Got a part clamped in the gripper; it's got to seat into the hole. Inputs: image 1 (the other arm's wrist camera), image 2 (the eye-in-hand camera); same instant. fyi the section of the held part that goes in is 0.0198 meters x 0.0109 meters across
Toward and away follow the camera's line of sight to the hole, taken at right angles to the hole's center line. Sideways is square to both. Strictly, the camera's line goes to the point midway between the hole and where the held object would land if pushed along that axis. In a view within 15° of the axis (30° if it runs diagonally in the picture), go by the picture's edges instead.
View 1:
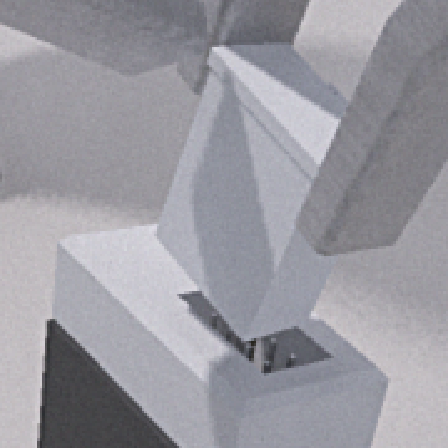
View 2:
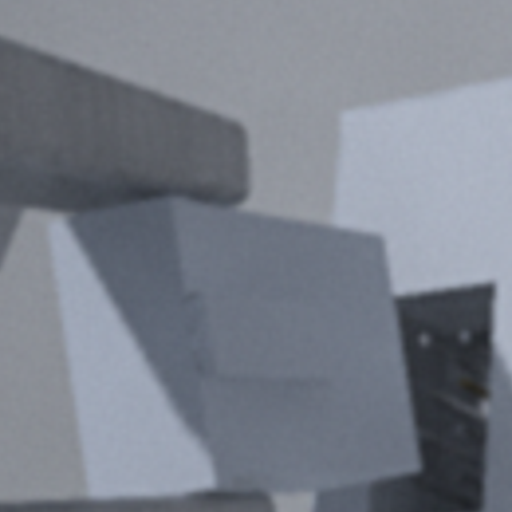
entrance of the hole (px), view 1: (254, 325)
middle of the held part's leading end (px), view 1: (230, 281)
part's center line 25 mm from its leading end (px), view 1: (294, 126)
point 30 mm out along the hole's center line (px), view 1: (295, 113)
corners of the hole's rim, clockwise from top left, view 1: (176, 294), (246, 281), (333, 357), (264, 374)
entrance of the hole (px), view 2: (431, 402)
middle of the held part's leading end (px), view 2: (350, 366)
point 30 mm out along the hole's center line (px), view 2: (213, 290)
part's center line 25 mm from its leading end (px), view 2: (159, 354)
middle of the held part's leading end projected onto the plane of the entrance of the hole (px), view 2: (392, 387)
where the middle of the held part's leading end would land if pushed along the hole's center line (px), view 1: (222, 324)
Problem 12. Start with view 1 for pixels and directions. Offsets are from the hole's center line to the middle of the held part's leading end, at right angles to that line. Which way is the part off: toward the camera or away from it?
Toward the camera, 1.3 mm.
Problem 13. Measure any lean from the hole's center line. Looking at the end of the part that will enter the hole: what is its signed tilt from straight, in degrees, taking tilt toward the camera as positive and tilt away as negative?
-11°
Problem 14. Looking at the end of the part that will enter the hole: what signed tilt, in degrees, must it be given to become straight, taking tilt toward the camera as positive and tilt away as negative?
11°
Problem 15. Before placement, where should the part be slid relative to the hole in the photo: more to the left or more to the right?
It should be slid more to the right.
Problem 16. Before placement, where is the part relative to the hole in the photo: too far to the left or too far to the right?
It's too far to the left.
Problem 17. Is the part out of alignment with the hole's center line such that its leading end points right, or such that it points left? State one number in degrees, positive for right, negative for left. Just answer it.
-10
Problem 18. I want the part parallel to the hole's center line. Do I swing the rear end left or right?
left
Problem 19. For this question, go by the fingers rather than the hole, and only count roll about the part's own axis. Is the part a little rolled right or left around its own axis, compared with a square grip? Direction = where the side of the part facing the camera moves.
right
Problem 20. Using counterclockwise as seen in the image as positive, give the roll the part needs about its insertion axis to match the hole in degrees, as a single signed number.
-6
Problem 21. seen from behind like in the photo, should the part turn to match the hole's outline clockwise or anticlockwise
clockwise
